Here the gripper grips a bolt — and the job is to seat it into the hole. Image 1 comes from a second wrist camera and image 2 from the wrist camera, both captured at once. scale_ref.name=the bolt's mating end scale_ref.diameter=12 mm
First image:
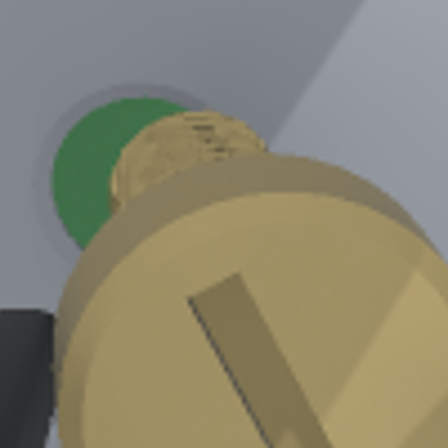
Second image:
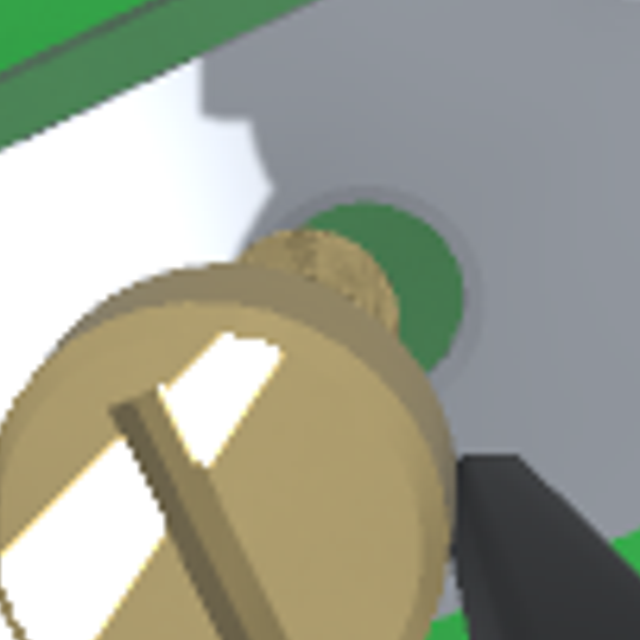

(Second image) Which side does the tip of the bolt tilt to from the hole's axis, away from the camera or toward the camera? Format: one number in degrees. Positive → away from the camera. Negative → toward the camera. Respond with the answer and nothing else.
1
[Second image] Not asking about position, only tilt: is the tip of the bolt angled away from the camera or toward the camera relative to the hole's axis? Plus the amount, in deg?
Away, 1°
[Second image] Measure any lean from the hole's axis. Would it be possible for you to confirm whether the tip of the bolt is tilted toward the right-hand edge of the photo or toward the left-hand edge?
It is tilted toward the right-hand edge.
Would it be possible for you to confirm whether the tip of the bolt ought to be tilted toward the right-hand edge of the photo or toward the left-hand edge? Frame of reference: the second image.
It ought to be tilted toward the left-hand edge.
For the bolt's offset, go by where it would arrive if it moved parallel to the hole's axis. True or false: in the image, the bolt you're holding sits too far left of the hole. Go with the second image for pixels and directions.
True
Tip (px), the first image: [193, 190]
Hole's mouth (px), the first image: [141, 188]
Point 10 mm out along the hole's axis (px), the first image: [132, 232]
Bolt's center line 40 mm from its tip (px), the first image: [280, 410]
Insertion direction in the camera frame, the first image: [0.00, -0.20, 0.98]
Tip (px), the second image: [306, 317]
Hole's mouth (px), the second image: [364, 305]
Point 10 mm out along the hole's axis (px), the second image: [372, 349]
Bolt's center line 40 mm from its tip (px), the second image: [207, 541]
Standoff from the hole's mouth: 1.8 mm
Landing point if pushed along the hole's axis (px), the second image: [306, 310]
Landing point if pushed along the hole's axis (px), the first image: [194, 183]
